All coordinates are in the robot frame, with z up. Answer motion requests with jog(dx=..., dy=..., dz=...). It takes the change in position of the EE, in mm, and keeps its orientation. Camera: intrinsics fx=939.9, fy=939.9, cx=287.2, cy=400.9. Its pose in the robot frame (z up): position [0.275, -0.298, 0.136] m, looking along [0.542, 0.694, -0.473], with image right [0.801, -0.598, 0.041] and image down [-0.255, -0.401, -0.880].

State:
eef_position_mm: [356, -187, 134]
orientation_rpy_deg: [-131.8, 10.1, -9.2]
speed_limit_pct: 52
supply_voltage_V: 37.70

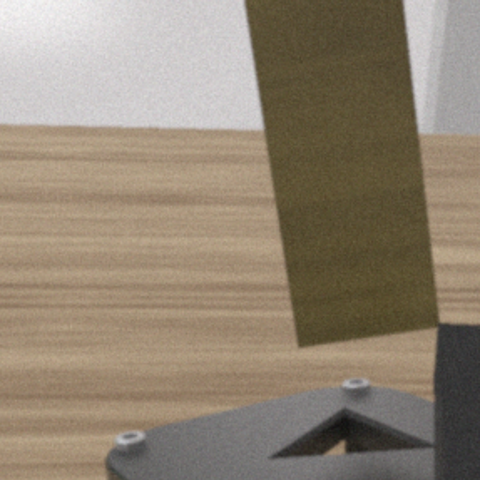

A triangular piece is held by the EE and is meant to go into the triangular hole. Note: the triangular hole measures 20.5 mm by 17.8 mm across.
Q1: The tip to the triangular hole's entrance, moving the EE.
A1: jog(dx=-9, dy=-8, dz=-11)
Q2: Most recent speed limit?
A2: 52%
